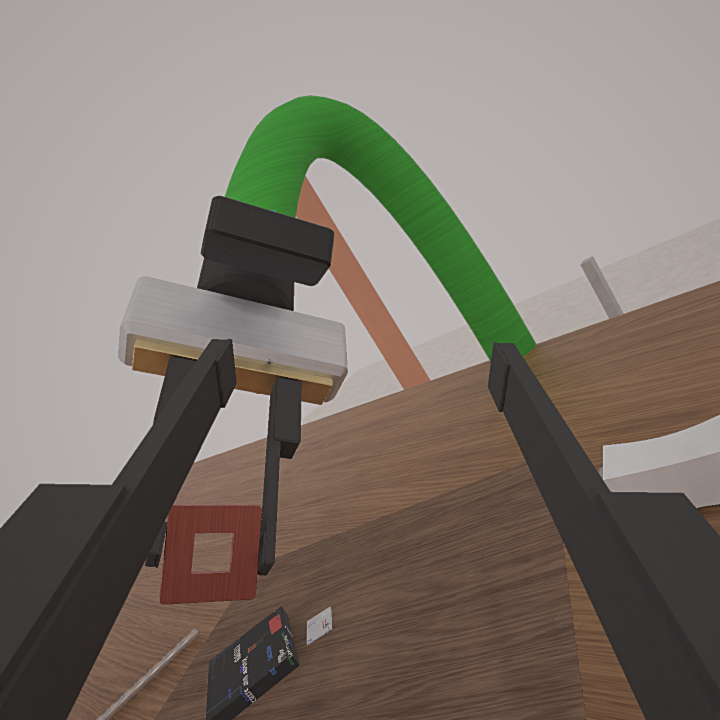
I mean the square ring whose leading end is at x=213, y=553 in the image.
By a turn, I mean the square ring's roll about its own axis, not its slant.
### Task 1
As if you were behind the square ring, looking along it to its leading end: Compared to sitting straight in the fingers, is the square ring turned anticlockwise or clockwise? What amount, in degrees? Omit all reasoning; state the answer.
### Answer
clockwise, 6 degrees
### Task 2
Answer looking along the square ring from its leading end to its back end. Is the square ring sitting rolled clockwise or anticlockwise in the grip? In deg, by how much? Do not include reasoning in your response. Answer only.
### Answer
anticlockwise, 6 degrees
